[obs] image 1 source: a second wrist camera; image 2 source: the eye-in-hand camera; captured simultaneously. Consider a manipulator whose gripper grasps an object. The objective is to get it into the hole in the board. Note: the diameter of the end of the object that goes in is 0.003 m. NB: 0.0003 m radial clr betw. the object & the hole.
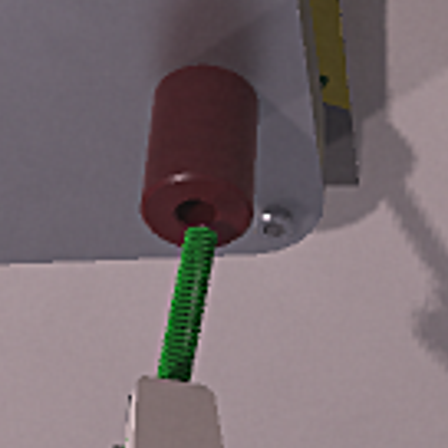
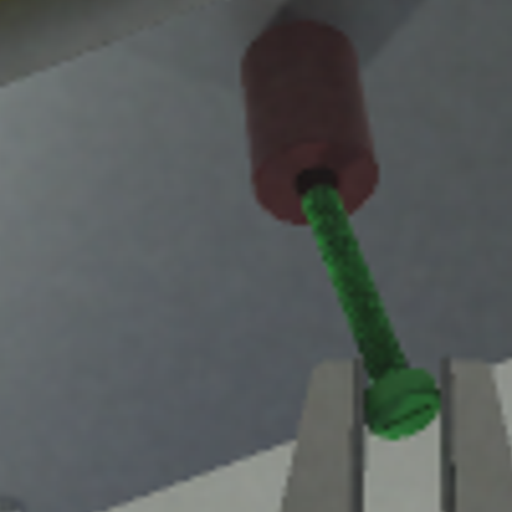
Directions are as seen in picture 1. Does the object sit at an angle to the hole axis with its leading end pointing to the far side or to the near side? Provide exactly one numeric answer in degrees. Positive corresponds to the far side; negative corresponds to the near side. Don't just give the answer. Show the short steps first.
If it were straight, the object would be seen about 50° from end-on
It's seen about 60° from end-on
Its tail end leans 60 - 50 = 10° to the far side, so its leading end points to the near side
So: -10

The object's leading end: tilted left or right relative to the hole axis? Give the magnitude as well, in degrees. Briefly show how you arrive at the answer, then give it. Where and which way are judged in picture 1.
Leading end at (202, 234)
10 mm back along its center line: (182, 334)
If it were straight, that would be at (194, 325)
The difference has a component of 12.0 px left
At about 11.72 px/mm, that's 12.0 / 11.72 = 1.0 mm
Its tail end leans asin(1.0 / 10) = 6° that way, so its leading end points right
So: right, 6°
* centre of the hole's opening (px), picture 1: (196, 215)
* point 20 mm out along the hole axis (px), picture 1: (180, 403)
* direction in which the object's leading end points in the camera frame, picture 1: [0.19, -0.75, 0.63]
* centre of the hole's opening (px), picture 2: (316, 184)
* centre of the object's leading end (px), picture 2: (319, 197)
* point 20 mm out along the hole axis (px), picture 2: (346, 385)
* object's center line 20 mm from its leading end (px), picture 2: (402, 404)
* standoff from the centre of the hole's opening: 2.1 mm
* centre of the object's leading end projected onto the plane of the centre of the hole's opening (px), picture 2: (316, 178)
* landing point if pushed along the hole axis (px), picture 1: (203, 216)
